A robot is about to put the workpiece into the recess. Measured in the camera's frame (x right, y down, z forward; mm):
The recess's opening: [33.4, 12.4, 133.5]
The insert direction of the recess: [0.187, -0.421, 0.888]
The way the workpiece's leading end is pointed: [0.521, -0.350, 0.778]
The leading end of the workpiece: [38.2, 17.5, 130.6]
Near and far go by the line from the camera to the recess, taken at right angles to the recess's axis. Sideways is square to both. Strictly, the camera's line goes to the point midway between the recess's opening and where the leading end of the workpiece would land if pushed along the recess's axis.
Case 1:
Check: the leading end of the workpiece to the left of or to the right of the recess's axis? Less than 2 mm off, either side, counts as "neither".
right
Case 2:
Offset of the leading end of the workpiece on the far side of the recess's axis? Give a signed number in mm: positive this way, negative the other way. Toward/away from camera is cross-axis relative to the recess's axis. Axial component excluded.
4.4
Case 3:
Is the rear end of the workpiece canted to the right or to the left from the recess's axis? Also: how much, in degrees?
left, 20°
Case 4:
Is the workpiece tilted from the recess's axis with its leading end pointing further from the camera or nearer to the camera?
further
